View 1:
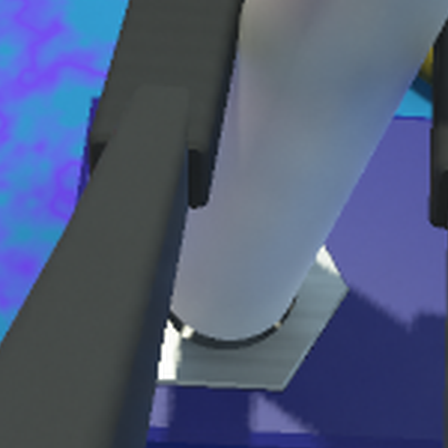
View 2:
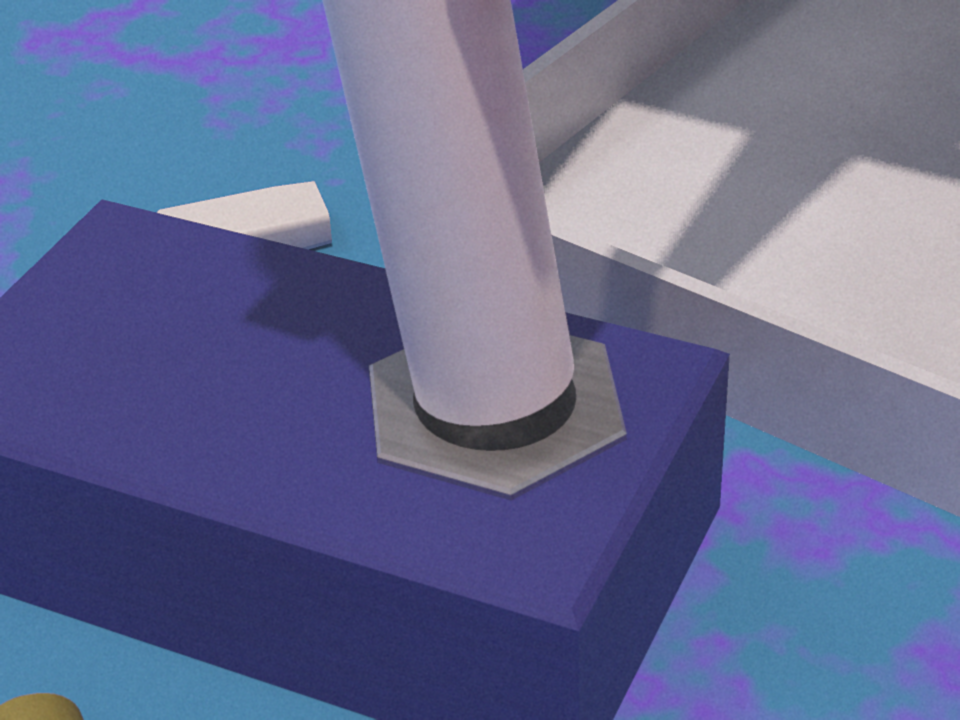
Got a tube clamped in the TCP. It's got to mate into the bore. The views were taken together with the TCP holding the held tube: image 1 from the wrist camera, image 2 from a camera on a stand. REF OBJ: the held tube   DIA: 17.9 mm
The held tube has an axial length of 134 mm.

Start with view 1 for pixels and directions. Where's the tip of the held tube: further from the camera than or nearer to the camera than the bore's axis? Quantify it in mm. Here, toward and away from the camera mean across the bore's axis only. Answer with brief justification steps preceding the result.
View 1: tip at (228, 270), bore at (227, 280)
View 2: tip at (493, 375), bore at (494, 396)
Let g be the gap along the axis, d the offset away from view 1's camera, and s the offset to the right in view 1
s ≈ 0.0 mm
In view 1 it looks 1.2 mm out along the axis: 0.4 g + 0.92 d = 1.2
In view 2 it looks 2.2 mm out along the axis: 0.76 g - 0.59 d + 0.25 s = 2.2
Solving: g = 2.9 mm, d = 0.0 mm
Answer: 0.0 mm
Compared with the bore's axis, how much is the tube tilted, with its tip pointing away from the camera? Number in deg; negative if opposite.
1
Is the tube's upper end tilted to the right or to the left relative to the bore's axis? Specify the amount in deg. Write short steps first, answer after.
Tip at (228, 270)
50 mm back along its center line: (313, 76)
If it were straight, that would be at (236, 61)
The difference has a component of 77.4 px to the right
At about 10.0 px/mm, that's 77.4 / 10.0 = 7.7 mm
Its upper end leans asin(7.7 / 50) = 9° that way, so its tip points to the left
Answer: 9 deg right
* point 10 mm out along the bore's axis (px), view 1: (229, 246)
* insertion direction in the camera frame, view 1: [-0.09, 0.62, 0.78]
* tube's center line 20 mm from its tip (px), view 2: (462, 221)
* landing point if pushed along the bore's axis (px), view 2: (494, 396)
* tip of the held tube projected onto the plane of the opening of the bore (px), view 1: (227, 280)
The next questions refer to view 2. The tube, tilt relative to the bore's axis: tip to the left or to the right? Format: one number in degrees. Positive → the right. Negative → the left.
8
